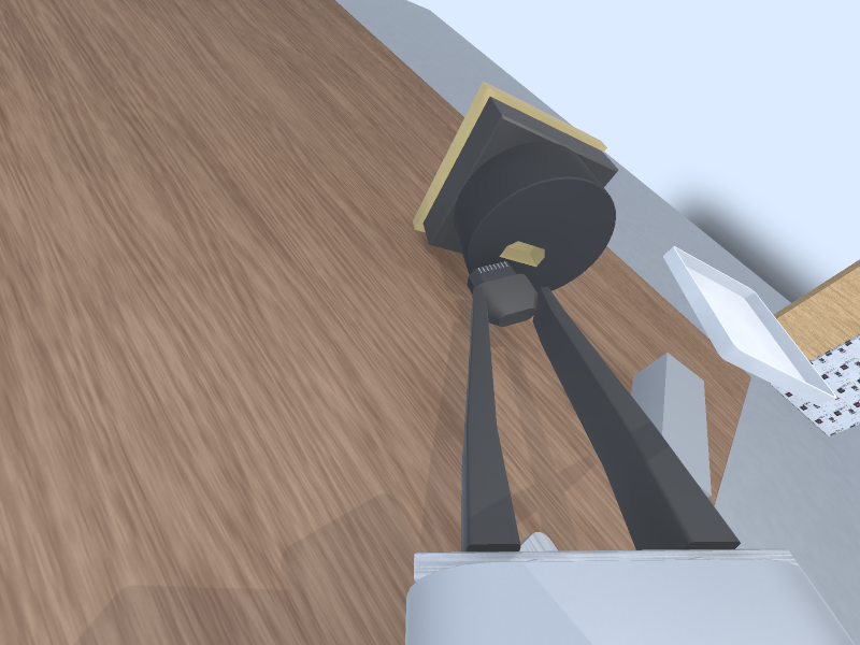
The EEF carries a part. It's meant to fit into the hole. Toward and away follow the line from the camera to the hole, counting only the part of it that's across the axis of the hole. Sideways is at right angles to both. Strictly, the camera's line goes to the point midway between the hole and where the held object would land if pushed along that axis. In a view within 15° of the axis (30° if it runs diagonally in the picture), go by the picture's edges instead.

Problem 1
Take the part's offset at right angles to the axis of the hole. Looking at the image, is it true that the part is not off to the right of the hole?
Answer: Yes

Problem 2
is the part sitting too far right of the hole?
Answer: no

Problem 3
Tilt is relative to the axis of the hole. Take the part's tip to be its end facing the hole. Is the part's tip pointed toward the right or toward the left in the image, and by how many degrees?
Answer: Toward the left, 8°

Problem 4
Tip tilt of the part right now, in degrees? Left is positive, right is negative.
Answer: +8°

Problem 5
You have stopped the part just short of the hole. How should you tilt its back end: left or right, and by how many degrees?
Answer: Left, 8°

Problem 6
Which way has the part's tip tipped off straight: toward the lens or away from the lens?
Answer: Toward the lens, by 6°.

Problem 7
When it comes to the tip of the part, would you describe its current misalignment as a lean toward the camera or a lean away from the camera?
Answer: Toward

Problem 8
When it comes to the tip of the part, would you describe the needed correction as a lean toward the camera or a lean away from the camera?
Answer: Away

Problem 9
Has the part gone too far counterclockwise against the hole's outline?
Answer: Yes
